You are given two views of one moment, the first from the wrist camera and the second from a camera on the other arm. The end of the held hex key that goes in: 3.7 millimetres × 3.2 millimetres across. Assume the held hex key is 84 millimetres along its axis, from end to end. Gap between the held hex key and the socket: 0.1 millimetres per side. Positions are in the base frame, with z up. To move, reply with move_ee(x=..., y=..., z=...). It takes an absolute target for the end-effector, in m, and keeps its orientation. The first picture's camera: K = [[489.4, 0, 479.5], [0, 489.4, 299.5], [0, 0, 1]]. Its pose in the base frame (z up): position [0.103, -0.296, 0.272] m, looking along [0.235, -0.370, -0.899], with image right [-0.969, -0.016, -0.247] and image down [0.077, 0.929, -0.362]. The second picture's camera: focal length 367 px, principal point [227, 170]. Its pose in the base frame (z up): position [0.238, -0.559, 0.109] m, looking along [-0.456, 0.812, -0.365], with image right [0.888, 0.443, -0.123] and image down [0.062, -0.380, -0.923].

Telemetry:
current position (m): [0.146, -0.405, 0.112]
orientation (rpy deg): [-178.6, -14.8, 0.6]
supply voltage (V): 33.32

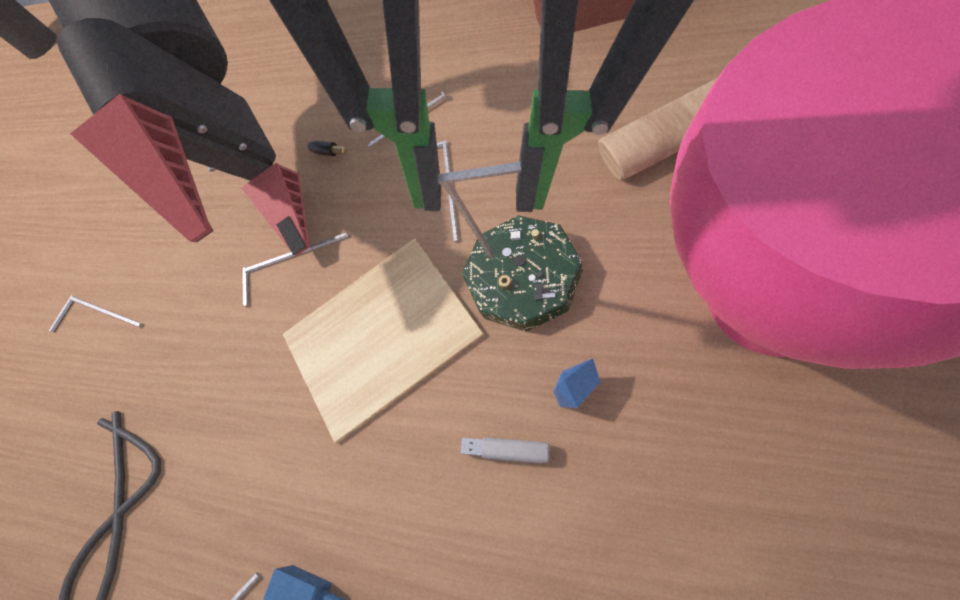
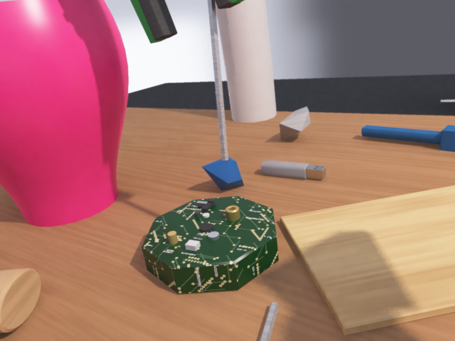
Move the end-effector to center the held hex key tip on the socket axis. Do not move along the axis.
move_ee(x=0.145, y=-0.403, z=0.112)
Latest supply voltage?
33.32 V
